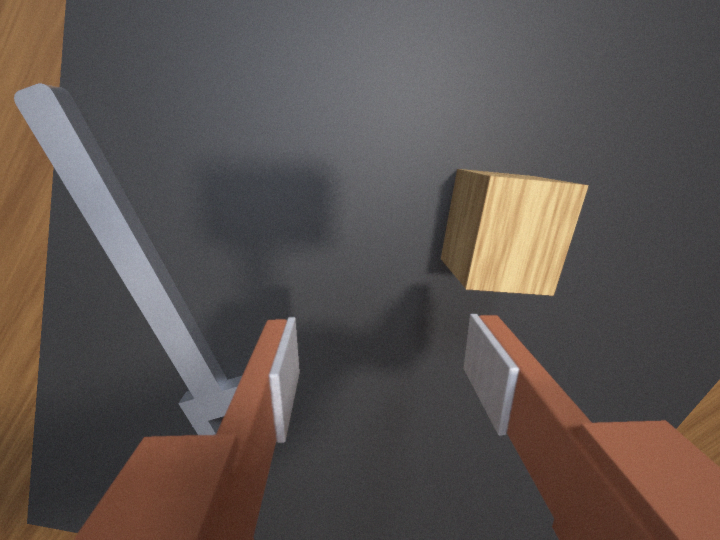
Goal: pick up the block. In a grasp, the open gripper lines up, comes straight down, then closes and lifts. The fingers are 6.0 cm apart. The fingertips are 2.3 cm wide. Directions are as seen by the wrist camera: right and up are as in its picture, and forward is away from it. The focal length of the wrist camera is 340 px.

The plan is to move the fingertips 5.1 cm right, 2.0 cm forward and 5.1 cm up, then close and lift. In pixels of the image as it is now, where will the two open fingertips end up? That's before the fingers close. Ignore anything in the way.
(431, 210) and (574, 208)

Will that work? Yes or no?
Yes
